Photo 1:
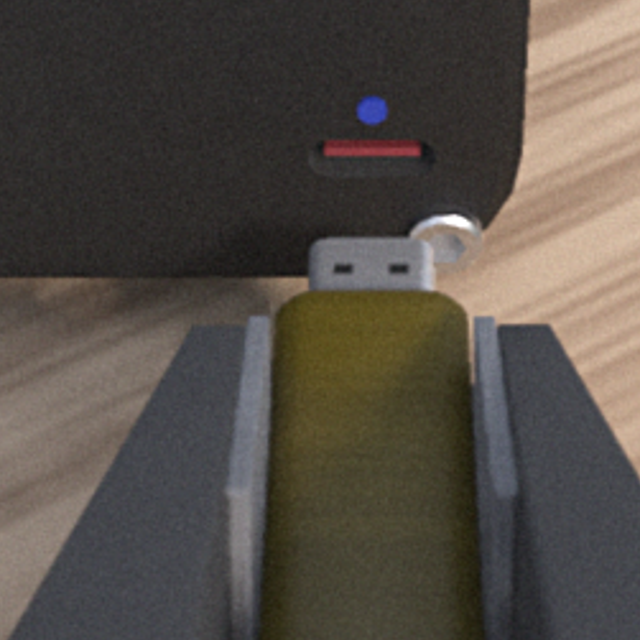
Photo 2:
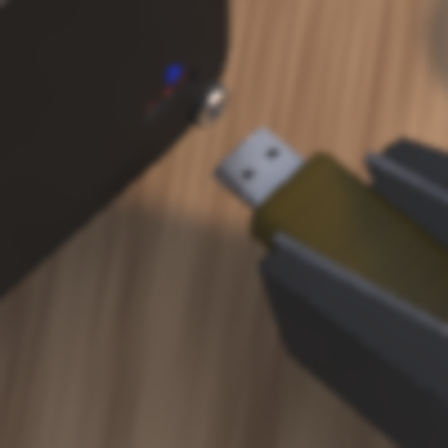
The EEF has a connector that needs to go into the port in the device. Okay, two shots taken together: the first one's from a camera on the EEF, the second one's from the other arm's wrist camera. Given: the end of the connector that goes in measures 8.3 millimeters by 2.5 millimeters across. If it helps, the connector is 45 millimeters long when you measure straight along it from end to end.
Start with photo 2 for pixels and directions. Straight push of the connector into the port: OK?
Yes. It's lined up and straight, so slide it straight in.
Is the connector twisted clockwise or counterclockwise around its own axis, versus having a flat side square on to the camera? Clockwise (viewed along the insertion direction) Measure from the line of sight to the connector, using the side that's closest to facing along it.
clockwise
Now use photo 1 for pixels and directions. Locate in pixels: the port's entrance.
(372, 158)
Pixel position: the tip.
(371, 251)
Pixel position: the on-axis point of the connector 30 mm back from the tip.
(371, 593)
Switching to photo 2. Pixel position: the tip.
(237, 151)
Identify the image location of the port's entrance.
(171, 96)
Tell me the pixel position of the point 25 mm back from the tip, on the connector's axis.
(412, 293)
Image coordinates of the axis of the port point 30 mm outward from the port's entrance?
(378, 264)
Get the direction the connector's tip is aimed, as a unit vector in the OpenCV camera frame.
[-0.72, -0.62, 0.30]
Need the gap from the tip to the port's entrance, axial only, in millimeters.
10 mm
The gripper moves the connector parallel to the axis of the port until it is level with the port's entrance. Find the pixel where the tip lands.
(171, 97)
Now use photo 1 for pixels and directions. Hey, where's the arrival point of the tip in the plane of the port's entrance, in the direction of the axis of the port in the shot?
(371, 161)
